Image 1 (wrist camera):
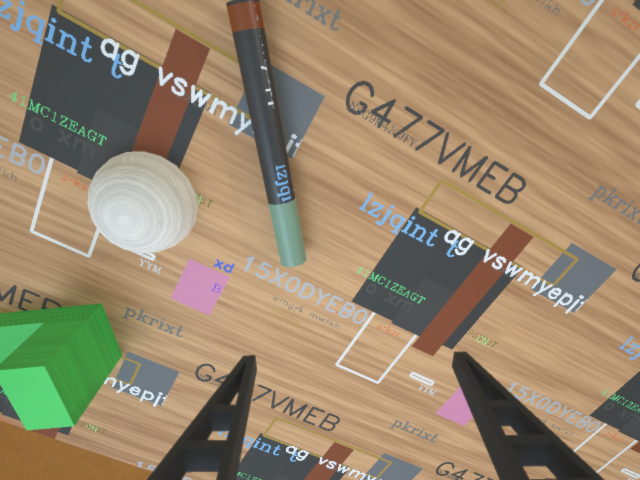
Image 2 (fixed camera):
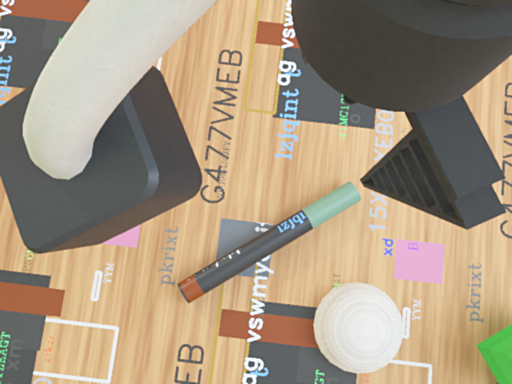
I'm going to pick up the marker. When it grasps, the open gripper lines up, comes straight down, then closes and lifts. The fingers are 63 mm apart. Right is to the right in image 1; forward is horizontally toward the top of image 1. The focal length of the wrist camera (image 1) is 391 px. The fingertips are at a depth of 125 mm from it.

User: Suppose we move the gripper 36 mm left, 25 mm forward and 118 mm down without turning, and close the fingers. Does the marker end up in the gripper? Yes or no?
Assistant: Yes

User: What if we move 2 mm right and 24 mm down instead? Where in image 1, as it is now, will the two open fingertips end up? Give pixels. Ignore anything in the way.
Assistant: (270, 318) and (437, 315)

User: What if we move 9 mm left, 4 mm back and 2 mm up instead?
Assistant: (227, 378) and (424, 374)

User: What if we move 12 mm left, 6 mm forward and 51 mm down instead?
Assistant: (243, 269) and (388, 267)

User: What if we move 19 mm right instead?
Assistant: (316, 362) and (513, 358)

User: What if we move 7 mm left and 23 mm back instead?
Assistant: (239, 415) and (421, 412)

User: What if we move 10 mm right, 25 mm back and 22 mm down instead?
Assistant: (293, 374) and (451, 371)

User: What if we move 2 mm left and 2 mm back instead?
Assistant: (250, 368) and (445, 365)
